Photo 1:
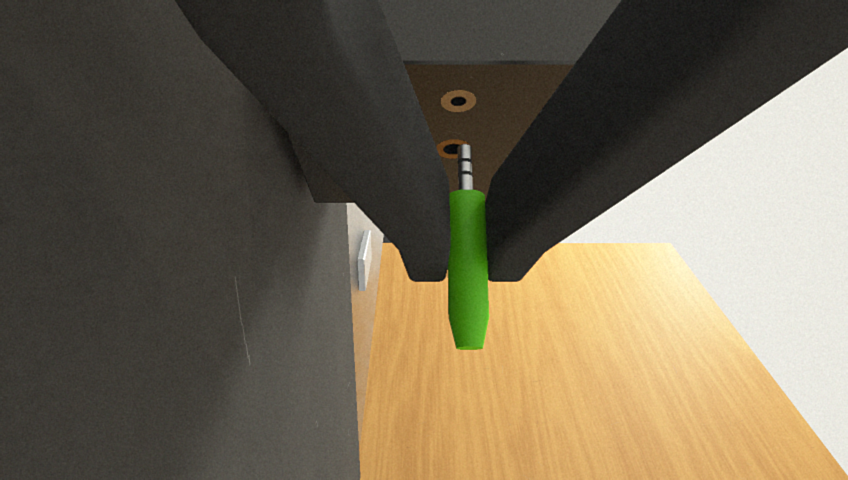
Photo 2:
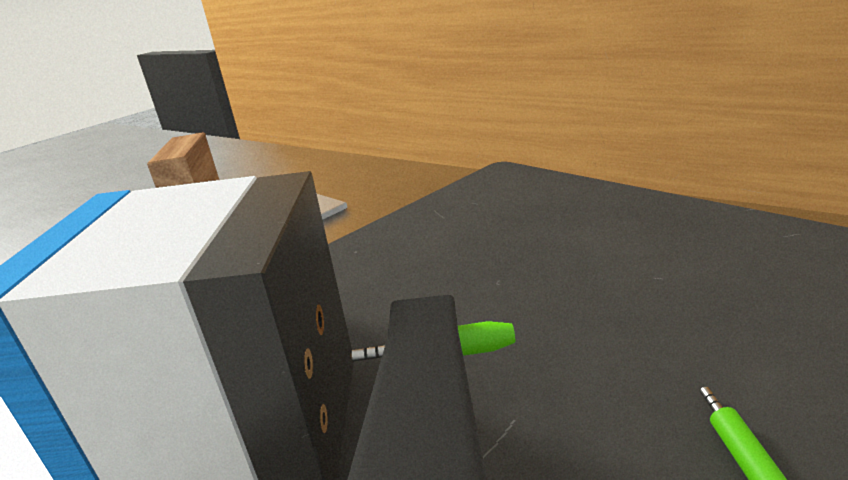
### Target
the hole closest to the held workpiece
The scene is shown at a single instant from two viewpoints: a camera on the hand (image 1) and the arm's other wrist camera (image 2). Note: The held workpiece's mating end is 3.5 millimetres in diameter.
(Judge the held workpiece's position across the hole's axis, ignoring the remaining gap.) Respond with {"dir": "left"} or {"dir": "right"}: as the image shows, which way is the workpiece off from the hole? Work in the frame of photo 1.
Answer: {"dir": "right"}
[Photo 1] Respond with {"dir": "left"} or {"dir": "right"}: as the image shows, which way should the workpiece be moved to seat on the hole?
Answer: {"dir": "left"}
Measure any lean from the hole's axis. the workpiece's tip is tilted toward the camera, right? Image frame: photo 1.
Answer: yes
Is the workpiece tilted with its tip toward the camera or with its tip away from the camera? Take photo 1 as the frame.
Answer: It's tilted 3° with its tip toward the camera.
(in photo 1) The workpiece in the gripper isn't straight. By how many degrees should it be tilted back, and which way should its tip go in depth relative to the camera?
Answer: 3°, tip away from the camera
